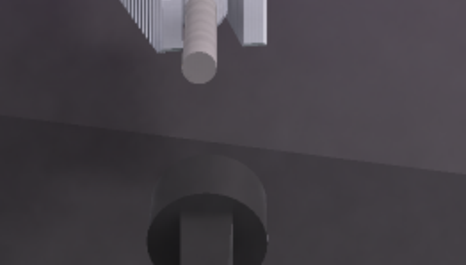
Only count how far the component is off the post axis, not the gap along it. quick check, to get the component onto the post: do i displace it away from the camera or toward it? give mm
toward the camera, 7.2 mm
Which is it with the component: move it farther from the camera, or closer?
Move it closer to the camera, 7.2 mm.
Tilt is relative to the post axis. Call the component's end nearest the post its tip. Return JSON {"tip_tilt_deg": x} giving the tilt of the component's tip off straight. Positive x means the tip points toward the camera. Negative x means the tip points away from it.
{"tip_tilt_deg": 6.6}
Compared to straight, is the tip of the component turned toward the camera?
Yes
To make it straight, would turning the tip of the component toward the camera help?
No
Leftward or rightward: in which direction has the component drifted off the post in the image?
Rightward
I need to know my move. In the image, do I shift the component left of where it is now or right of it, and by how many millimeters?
Left of it, 2.0 mm
